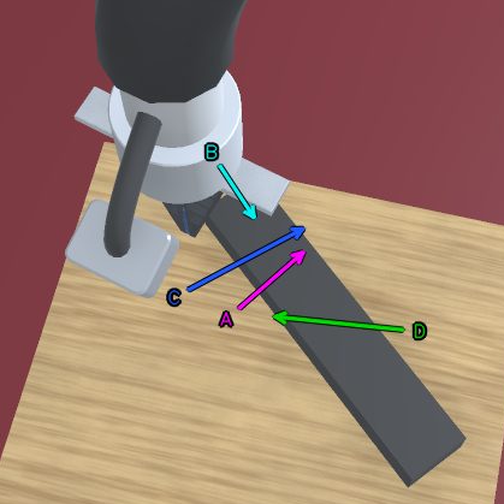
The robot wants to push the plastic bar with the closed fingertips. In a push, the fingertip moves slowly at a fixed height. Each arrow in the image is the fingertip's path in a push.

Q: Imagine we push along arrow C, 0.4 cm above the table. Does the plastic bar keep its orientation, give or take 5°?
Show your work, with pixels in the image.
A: The push goes from (189, 289) to (302, 228).
In the image, it goes mostly right.
The center of mass is at (328, 325).
The push's line passes above the center of mass.
Pushing right, above the center of mass, turns it clockwise.
Answer: No.
